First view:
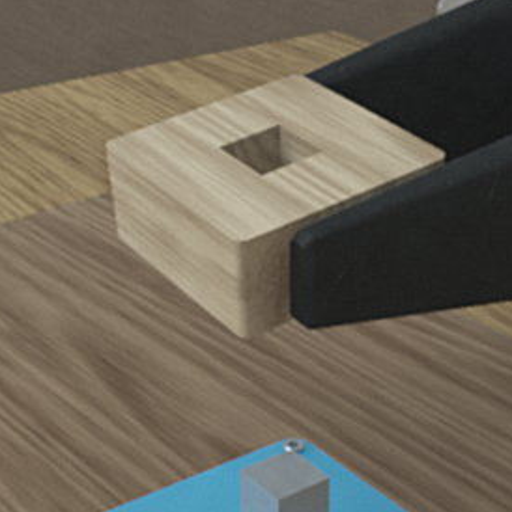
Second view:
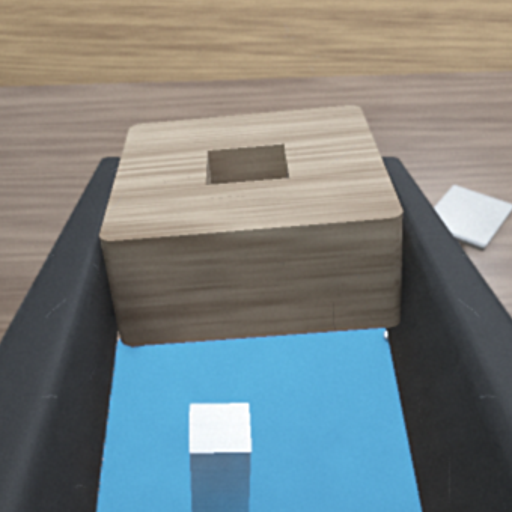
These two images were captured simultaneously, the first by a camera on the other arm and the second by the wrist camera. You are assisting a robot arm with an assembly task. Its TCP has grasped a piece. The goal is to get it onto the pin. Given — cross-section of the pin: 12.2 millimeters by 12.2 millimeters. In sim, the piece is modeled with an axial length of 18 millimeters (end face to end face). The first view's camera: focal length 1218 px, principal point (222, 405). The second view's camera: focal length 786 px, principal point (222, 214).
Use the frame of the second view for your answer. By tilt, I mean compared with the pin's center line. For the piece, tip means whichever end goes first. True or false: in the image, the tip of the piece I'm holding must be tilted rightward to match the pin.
False
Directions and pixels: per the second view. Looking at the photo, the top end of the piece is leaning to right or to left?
left
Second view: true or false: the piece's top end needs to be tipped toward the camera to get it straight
true
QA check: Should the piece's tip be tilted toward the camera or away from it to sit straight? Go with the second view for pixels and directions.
The tip should be tilted 6° away from the camera.
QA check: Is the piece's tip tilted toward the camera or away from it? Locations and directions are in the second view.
The tip is tilted 6° toward the camera.
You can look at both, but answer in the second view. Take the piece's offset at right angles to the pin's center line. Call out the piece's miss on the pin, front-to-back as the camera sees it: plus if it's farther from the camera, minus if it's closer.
-2.0 mm
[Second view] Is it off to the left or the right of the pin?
right
